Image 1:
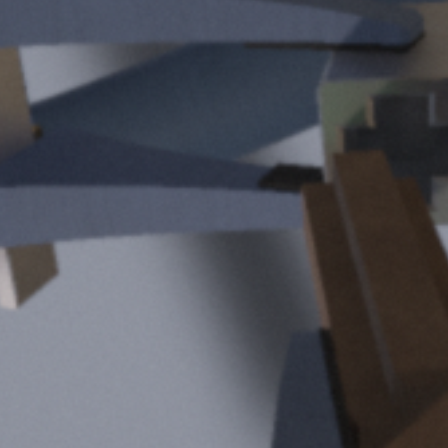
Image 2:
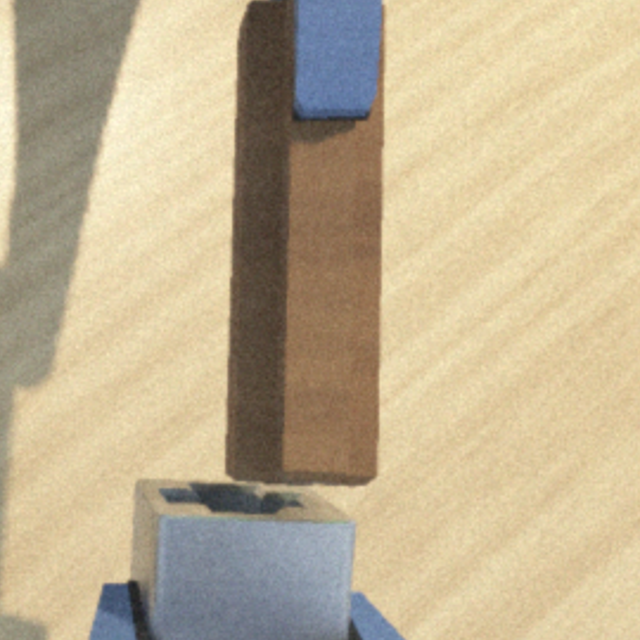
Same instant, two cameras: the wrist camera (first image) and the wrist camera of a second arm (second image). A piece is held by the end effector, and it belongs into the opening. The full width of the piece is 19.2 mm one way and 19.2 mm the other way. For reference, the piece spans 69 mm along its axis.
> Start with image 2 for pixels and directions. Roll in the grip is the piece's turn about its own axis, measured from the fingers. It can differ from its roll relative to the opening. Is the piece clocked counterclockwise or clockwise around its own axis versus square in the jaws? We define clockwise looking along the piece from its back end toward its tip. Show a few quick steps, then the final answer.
Across its tip, its midline runs from (237, 480) to (359, 486)
Square in the fingers, that would run from (236, 480) to (361, 485)
So it's rolled about 7° counterclockwise
=> Counterclockwise
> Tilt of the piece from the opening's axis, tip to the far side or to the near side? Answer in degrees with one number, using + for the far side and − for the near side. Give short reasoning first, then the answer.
If it were straight, the piece would be seen about 80° from end-on
It's seen about 93° from end-on
Its back end leans 93 - 80 = 13° to the far side, so its tip points to the near side
=> -13
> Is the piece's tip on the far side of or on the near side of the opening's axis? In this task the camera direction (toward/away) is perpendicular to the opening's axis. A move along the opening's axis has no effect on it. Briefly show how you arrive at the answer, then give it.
Image 2: tip at (298, 483), opening at (236, 497)
Image 1: tip at (357, 200), opening at (402, 154)
Let g be the gap along the axis, d the offset away from image 2's camera, and s the offset to the right in image 2
s ≈ 8.5 mm
In image 2 it looks 2.6 mm out along the axis: 0.98 g + 0.19 d - 0.01 s = 2.6
In image 1 it looks -6.4 mm across the axis (right is positive): 1.0 d - 0.06 s = -6.4
Solving: g = 3.9 mm, d = -5.9 mm
=> Near side
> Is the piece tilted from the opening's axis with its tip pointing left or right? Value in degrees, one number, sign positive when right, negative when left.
2
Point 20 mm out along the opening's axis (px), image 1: (394, 203)
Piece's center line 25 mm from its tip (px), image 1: (378, 268)
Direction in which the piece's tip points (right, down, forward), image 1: [0.02, -0.41, 0.91]
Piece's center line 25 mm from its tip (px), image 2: (302, 306)
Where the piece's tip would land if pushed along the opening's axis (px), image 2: (296, 510)
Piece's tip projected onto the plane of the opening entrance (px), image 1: (359, 191)
